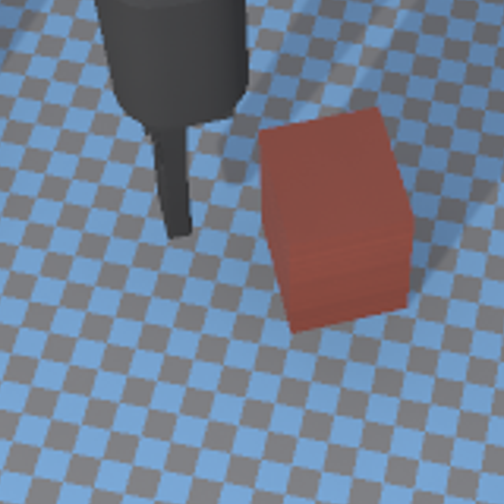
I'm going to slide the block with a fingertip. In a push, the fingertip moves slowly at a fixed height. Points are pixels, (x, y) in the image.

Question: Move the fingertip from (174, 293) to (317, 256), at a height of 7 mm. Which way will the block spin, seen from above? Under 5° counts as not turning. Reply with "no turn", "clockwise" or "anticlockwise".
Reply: no turn

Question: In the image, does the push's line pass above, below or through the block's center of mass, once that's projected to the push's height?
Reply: Through it

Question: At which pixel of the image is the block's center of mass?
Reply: (334, 221)

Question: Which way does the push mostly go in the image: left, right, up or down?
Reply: right
